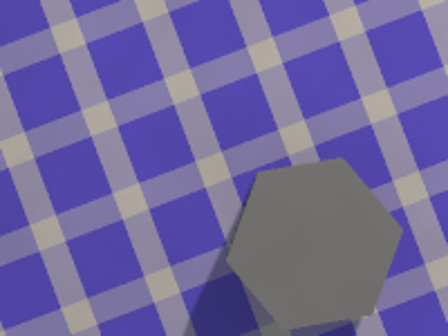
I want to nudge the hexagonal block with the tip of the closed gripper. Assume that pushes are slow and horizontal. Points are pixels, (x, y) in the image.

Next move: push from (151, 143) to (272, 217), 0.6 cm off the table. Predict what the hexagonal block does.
It slides along with almost no turn.
